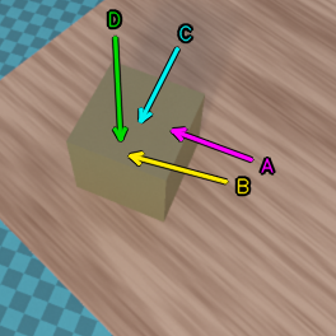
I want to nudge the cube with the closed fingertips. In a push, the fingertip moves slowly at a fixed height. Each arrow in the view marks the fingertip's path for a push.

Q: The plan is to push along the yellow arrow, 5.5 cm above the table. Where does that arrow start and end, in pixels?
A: From (225, 181) to (130, 155)

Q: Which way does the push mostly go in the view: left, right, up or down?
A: left

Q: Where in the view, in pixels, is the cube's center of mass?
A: (138, 142)

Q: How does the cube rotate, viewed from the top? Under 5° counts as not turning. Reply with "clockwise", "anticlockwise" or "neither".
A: clockwise
